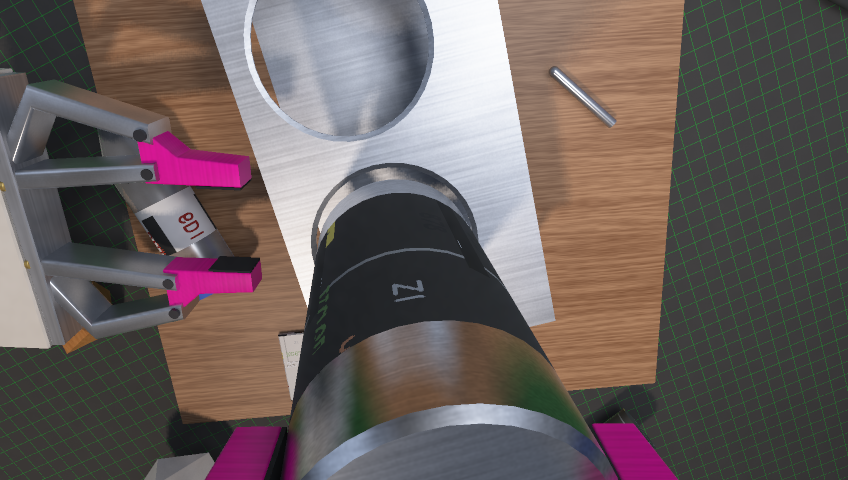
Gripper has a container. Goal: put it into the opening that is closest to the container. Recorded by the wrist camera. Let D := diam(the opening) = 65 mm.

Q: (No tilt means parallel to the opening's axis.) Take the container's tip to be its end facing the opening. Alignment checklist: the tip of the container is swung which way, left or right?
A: left
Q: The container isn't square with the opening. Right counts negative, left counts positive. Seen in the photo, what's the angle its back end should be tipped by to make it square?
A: 5.4°
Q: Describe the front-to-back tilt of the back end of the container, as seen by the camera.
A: Leaning away from the camera
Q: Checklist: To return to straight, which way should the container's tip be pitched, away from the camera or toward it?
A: The tip should be pitched 4.3° away from the camera.
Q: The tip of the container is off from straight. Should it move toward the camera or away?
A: away
